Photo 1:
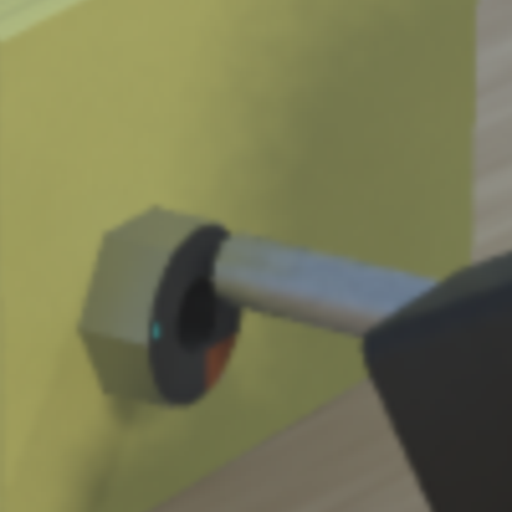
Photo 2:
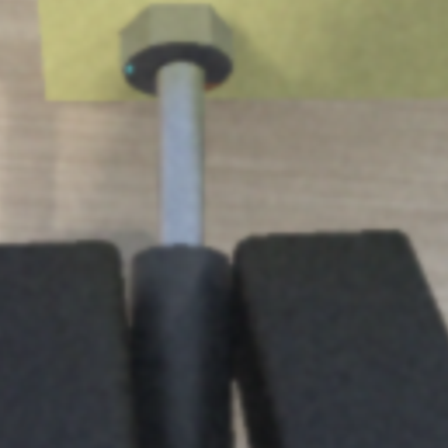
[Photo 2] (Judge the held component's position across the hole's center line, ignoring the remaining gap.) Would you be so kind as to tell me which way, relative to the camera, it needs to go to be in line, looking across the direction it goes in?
Away from the camera
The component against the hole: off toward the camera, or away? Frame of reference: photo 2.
toward the camera
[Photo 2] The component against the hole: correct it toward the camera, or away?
away
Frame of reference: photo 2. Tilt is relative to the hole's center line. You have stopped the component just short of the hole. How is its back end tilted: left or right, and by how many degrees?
Left, 2°
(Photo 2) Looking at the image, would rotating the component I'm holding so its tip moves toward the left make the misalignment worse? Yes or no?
No
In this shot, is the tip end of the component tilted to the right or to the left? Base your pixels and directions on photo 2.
It's tilted to the right.
